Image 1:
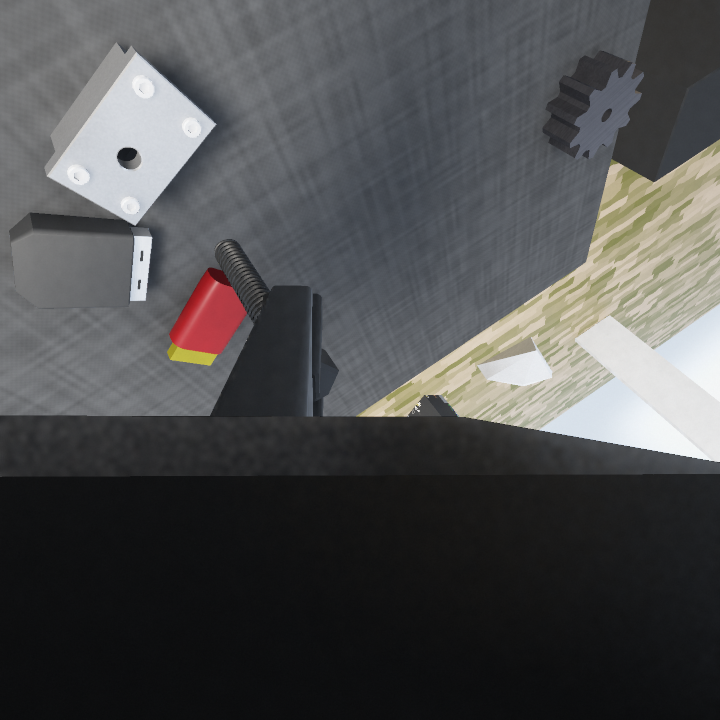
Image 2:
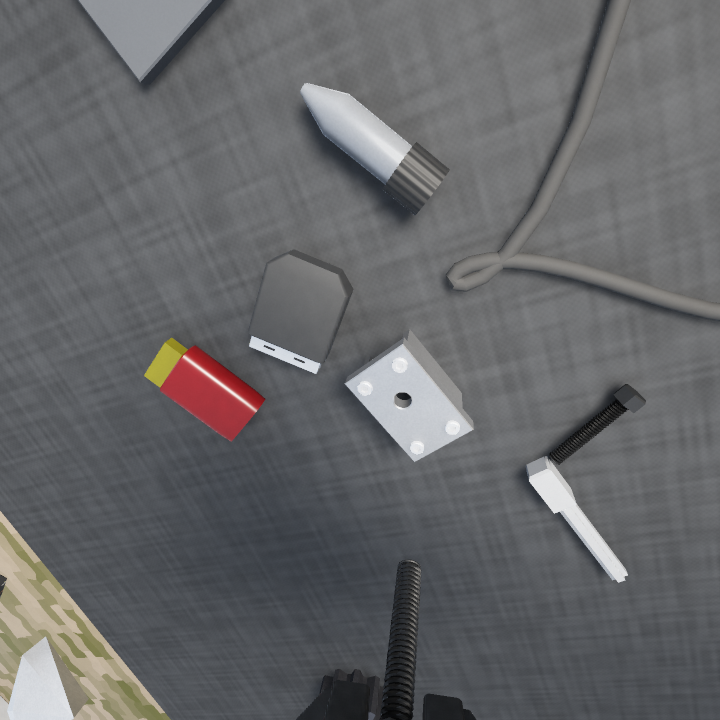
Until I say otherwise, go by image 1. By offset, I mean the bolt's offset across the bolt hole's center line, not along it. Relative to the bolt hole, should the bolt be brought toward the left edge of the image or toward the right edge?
It should be brought toward the left edge.
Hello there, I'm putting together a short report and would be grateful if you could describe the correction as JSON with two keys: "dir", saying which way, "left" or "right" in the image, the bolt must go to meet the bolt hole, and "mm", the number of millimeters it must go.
{"dir": "left", "mm": 10}
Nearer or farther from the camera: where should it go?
farther
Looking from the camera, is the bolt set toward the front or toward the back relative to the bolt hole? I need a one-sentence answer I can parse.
It is set toward the front.
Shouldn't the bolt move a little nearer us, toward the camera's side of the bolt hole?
No
